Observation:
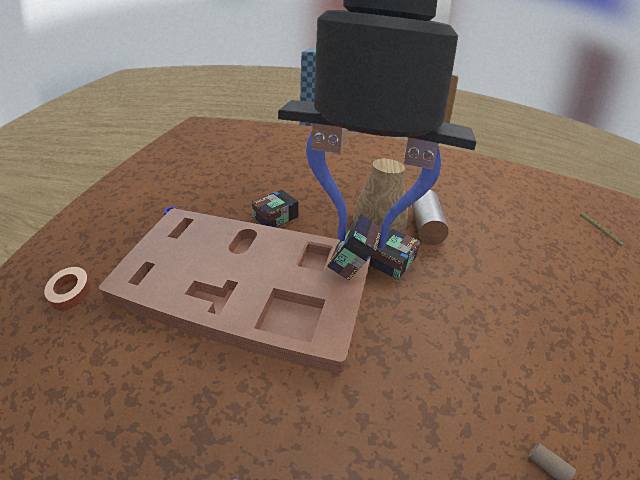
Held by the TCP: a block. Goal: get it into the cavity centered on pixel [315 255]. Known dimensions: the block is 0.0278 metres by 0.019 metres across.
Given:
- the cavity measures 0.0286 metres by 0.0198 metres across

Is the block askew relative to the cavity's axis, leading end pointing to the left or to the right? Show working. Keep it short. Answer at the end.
Leading end at (342, 262)
30 mm back along its center line: (364, 236)
If it were straight, that would be at (346, 229)
The difference has a component of 18.5 px to the right
At about 1.46 px/mm, that's 18.5 / 1.46 = 12.7 mm
Its top leans asin(12.7 / 30) = 25° that way, so its leading end points to the left
Answer: left
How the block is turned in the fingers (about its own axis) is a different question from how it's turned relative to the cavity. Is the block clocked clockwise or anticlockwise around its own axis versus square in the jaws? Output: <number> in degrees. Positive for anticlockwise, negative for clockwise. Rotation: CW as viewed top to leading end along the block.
-3
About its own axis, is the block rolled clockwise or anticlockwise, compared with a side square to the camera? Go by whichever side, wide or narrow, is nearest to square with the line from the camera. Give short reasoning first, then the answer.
Across its leading end, its midline runs from (332, 255) to (353, 268)
Square to the camera, that would run from (333, 254) to (352, 270)
So it's rolled about 11° anticlockwise
Answer: anticlockwise
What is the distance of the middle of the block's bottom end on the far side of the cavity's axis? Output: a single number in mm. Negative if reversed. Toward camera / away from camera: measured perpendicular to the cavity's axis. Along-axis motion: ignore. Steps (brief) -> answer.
Leading end at (342, 262), cavity at (315, 255)
Gap along the axis ≈ 8.5 mm
Pushed straight in, it lands at (341, 270)
Its miss has a component of 13.0 px nearer to the camera
Scale that way ≈ 0.87 px/mm
Offset = 13.0 / 0.87 = 14.9 mm
Answer: -14.9
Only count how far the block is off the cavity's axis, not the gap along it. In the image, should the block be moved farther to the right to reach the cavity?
No
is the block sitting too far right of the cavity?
yes
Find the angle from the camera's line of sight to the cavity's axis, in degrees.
49
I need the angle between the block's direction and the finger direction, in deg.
25
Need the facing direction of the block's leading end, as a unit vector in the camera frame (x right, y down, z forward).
[-0.45, 0.63, 0.63]
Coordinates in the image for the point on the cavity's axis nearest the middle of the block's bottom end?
(315, 247)
